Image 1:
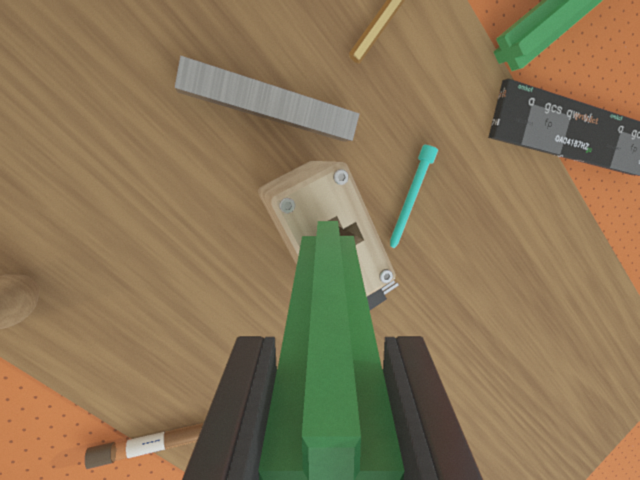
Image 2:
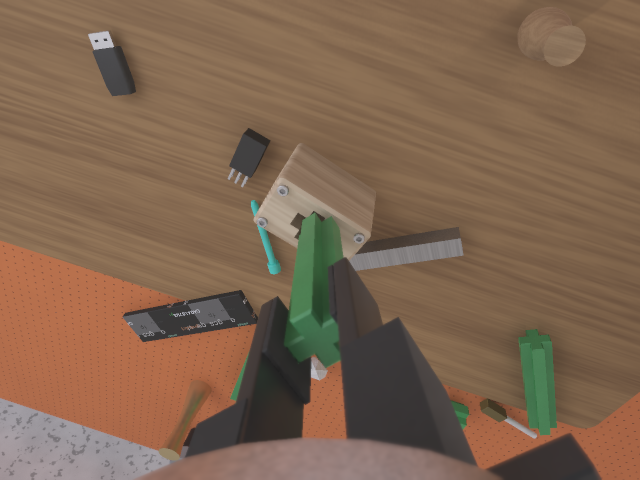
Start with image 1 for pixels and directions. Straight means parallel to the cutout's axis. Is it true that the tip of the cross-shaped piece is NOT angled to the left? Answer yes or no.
yes

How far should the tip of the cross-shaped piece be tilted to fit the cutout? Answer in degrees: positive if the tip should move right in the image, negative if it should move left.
-15.9°

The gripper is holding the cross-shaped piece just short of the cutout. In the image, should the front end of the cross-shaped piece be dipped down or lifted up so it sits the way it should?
down

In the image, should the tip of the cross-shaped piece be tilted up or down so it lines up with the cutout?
down

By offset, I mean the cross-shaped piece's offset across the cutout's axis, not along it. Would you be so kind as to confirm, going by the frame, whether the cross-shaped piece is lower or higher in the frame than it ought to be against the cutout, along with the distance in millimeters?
Higher, 1 mm

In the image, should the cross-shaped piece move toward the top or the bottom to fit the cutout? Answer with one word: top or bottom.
bottom

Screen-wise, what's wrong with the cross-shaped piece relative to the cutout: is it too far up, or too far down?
It's too far up on the screen.

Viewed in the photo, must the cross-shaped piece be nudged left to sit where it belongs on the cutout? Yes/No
No

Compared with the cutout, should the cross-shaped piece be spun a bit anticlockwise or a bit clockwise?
anticlockwise

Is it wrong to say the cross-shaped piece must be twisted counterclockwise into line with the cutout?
No
